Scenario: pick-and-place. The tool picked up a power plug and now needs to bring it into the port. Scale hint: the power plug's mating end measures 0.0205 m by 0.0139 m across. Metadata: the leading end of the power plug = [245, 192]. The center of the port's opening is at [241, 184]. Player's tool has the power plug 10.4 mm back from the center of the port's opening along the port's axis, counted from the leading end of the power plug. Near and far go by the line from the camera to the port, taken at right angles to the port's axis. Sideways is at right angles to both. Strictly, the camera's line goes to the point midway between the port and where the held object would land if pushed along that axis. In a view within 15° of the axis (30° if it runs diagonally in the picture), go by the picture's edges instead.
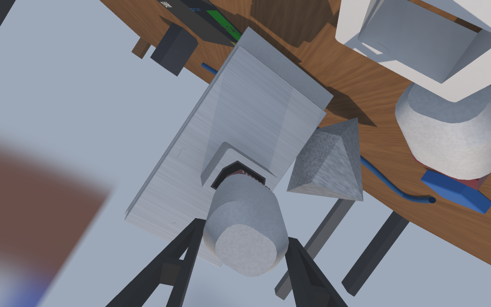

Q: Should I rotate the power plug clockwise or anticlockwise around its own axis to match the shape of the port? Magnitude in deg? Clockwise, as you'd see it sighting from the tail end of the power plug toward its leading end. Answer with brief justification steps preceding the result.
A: Across its leading end, its midline runs from [225, 178] to [265, 205]
Matched to the port, that would run from [225, 178] to [265, 205]
So it's rolled about 0°
Answer: 0°

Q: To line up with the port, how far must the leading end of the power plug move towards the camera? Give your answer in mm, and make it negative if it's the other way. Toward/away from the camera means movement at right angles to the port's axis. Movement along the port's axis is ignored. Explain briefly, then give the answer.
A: Leading end at [245, 192], port at [241, 184]
Gap along the axis ≈ 10.4 mm
Pushed straight in, it lands at [241, 184]
Its miss has a component of 0.6 px nearer to the camera
Scale that way ≈ 2.1 px/mm
Offset = 0.6 / 2.1 = 0.3 mm
Answer: -0.3

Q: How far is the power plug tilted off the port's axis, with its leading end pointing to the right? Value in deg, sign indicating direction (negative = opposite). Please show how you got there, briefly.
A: Leading end at [245, 192]
30 mm back along its center line: [245, 225]
If it were straight, that would be at [265, 224]
The difference has a component of 17.2 px to the left
At about 3.26 px/mm, that's 17.2 / 3.26 = 5.3 mm
Its tail end leans asin(5.3 / 30) = 10° that way, so its leading end points to the right
Answer: 10
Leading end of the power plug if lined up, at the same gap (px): [246, 192]
